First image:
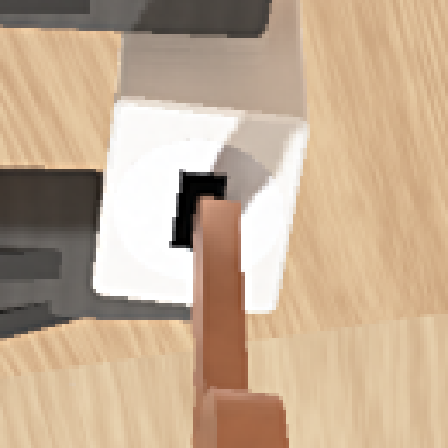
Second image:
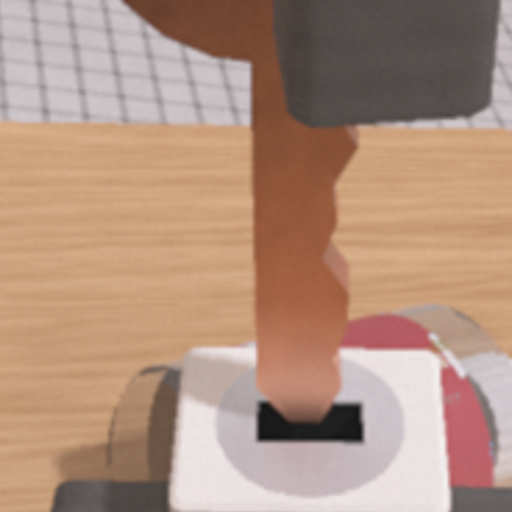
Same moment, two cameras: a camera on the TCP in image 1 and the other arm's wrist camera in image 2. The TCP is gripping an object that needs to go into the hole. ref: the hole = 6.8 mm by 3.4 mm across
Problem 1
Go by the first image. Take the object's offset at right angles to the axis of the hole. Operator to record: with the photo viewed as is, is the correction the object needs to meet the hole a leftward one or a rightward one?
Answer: Leftward
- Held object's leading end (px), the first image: [214, 211]
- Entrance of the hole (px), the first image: [198, 211]
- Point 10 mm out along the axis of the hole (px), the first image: [195, 296]
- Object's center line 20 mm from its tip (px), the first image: [218, 394]
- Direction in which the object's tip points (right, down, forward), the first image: [0.01, -0.50, 0.87]
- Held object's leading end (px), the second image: [305, 406]
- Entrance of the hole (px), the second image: [310, 422]
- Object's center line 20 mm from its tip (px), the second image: [307, 156]
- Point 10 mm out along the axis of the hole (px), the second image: [311, 308]
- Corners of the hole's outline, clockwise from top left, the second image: [257, 401], [363, 402], [364, 443], [255, 442]
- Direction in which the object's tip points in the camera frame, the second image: [0.01, 0.80, 0.60]
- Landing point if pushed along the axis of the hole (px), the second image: [305, 408]
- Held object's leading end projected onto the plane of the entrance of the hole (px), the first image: [215, 210]
